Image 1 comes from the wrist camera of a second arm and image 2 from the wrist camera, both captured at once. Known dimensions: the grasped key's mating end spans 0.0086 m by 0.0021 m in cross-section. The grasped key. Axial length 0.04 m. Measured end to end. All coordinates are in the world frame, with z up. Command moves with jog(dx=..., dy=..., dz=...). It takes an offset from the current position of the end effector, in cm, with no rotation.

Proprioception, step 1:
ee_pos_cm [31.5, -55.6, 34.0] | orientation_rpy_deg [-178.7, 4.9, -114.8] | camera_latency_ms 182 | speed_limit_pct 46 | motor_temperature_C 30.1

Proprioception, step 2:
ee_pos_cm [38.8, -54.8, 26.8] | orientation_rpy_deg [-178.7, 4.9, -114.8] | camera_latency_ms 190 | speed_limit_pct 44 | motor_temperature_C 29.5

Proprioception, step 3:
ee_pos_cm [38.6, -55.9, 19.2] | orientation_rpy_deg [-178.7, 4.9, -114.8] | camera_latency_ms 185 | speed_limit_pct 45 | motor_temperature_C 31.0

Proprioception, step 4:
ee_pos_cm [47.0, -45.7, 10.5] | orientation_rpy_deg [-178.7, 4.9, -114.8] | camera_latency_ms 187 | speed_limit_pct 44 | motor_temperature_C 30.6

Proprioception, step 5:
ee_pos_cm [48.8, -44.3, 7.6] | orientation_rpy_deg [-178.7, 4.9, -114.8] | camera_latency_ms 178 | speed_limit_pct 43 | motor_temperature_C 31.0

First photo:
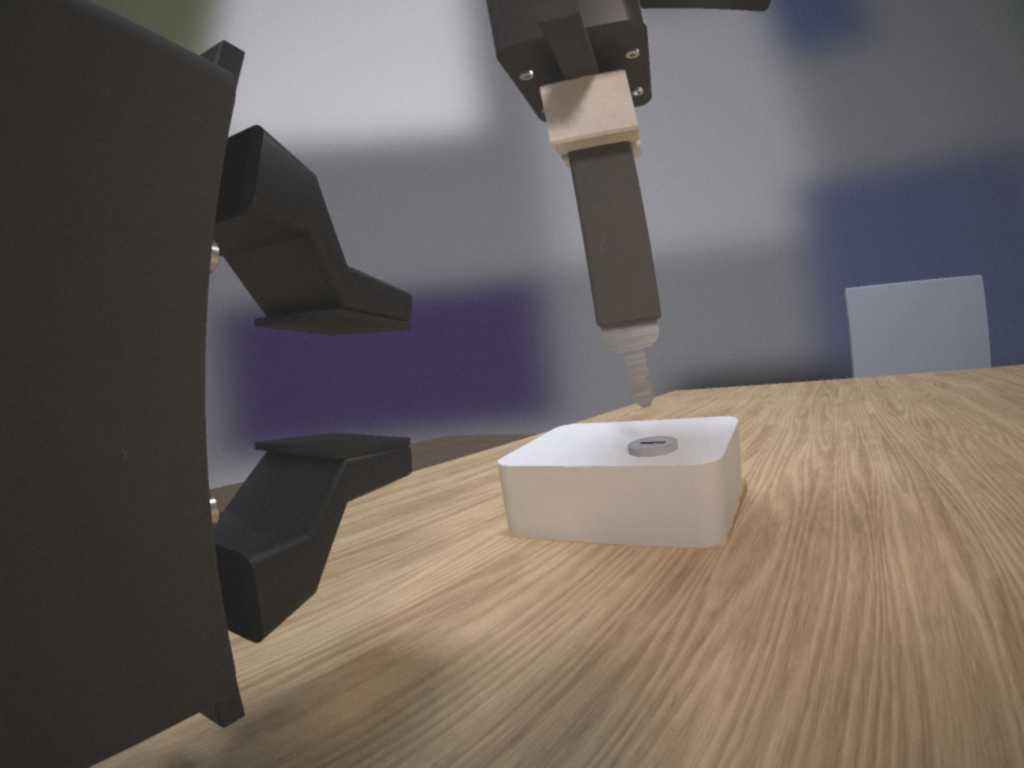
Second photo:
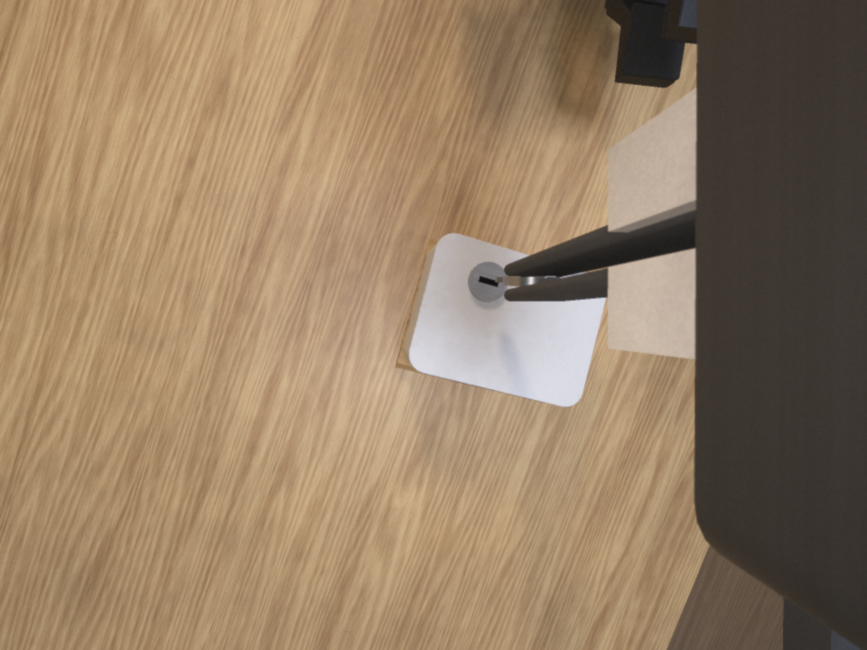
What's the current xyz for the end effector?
[48.8, -44.3, 7.6]
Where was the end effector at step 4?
[47.0, -45.7, 10.5]
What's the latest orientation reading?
[-178.7, 4.9, -114.8]
